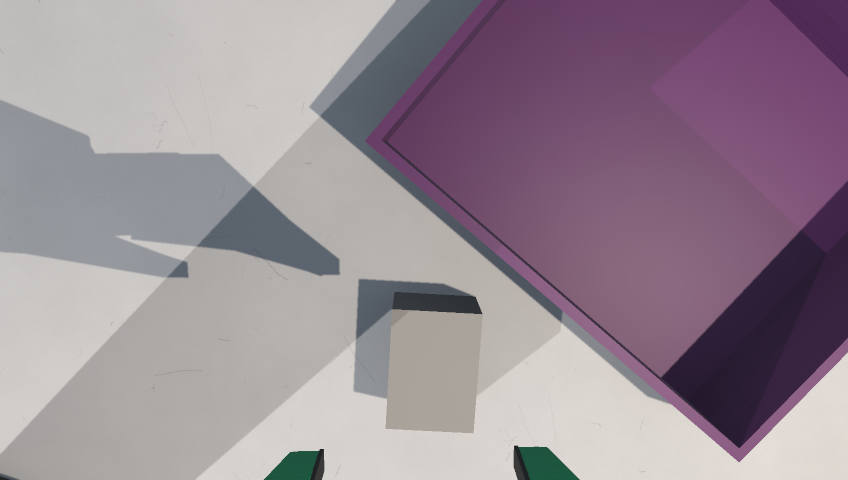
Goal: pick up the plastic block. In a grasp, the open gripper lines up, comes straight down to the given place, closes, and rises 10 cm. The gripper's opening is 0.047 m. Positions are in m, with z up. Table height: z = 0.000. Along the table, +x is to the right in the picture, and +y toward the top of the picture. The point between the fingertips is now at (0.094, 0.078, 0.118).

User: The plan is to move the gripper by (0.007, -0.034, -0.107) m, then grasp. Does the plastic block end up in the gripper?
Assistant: Yes.

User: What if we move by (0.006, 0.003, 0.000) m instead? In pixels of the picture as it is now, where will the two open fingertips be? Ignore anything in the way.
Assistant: (346, 449) and (535, 446)

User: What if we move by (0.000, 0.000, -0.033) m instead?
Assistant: (340, 404) and (496, 401)
